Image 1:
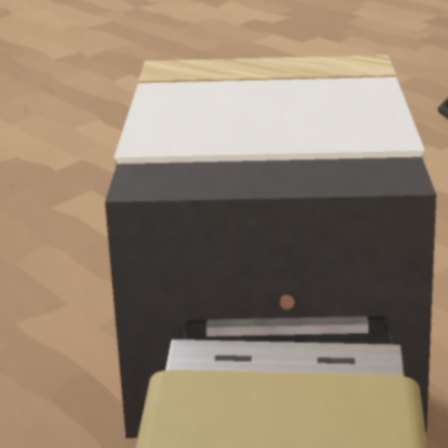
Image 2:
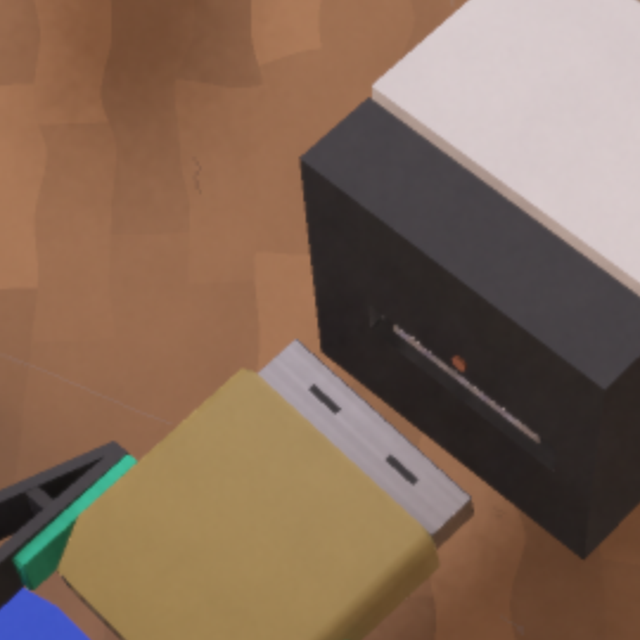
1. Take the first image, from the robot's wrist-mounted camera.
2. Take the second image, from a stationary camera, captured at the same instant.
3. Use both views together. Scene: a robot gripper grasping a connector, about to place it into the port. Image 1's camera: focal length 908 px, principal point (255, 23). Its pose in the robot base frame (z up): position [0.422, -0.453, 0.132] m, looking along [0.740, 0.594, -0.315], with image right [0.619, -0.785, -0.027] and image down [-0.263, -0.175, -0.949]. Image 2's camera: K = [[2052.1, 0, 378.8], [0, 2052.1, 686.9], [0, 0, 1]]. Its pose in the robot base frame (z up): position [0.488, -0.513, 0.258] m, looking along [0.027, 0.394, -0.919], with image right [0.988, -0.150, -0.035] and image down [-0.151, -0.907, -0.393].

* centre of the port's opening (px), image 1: (287, 333)
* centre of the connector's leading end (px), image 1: (285, 354)
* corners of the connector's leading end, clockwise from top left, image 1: (172, 338), (400, 343), (399, 370), (174, 365)
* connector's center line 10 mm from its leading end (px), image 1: (283, 418)
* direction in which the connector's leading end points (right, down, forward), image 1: [0.06, -0.42, 0.90]
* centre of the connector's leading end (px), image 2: (385, 424)
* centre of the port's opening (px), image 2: (460, 387)
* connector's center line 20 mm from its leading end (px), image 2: (257, 542)
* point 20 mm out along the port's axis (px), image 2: (343, 498)
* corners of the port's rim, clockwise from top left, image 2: (368, 303), (556, 449), (554, 473), (370, 328)
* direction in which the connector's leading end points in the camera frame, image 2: [0.72, -0.68, 0.14]
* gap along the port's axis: 12 mm
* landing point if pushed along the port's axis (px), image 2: (457, 356)
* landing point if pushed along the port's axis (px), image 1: (283, 297)
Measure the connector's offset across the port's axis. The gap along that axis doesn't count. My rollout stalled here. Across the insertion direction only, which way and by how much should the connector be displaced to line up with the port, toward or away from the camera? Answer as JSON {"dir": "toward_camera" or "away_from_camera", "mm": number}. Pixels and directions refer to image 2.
{"dir": "away_from_camera", "mm": 5}
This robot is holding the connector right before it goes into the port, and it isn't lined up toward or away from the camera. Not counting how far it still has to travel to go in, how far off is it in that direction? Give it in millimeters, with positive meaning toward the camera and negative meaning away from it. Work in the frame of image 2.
+5 mm
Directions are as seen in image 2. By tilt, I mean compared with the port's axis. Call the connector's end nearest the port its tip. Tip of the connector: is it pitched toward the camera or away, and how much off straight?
Toward, 7.5°
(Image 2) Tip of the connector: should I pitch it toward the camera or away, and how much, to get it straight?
Away, 7.5°
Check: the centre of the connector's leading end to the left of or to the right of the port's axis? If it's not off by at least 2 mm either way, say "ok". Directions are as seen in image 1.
ok
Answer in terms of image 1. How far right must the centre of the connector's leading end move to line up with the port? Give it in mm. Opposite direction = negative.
0
